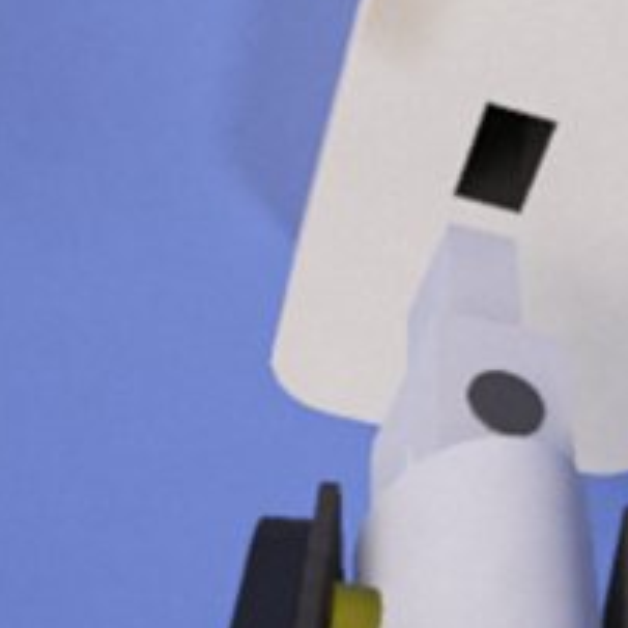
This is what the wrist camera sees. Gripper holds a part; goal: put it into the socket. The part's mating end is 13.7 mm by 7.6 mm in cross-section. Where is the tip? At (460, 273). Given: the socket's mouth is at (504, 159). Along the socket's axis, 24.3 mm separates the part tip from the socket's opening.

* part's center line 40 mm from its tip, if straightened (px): (428, 579)
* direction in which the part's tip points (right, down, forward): [-0.05, -0.76, 0.64]

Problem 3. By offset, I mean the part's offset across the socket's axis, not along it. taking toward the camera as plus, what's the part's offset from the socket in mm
+3.3 mm

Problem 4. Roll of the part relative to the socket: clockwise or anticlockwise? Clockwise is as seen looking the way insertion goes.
clockwise

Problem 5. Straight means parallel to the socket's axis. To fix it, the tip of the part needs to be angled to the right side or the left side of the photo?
It needs to be angled to the right side.

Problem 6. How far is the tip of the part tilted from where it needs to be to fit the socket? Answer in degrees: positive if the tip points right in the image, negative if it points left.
-5°

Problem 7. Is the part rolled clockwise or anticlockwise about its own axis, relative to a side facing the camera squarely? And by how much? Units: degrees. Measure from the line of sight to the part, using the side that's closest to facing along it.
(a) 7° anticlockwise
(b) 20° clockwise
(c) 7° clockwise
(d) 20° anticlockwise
b
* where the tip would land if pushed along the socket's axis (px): (475, 134)
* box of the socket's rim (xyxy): [455, 103, 555, 212]
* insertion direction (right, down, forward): [0.04, -0.75, 0.66]
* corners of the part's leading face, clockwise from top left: (448, 222), (513, 238), (472, 320), (410, 306)

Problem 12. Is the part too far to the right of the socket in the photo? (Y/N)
N

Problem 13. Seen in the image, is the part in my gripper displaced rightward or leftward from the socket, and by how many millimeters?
Leftward, 3.7 mm
